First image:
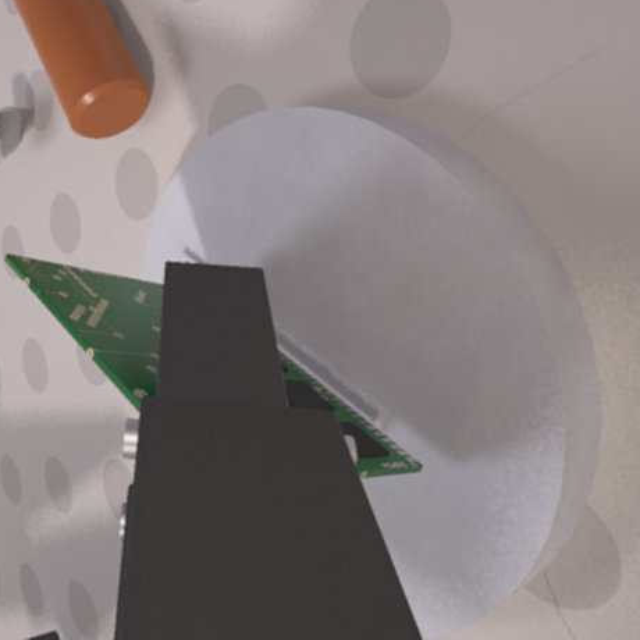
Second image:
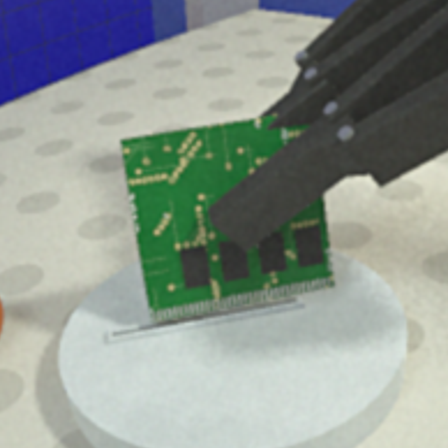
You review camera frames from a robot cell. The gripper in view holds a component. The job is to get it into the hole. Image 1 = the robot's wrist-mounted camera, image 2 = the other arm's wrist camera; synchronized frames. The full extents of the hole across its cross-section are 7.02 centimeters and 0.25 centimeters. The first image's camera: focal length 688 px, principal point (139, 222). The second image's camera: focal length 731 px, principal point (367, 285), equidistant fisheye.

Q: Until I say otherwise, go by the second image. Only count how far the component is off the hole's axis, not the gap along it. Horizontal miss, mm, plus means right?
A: 14.8 mm
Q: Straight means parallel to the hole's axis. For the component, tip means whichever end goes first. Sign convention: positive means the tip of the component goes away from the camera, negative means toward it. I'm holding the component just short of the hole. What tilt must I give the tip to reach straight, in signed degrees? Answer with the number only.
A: 18
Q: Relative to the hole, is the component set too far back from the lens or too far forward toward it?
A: Too far back from the lens, 0.7 mm.
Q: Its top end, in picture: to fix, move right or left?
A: right
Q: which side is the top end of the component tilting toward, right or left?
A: left
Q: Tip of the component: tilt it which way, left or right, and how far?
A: 2° to the left
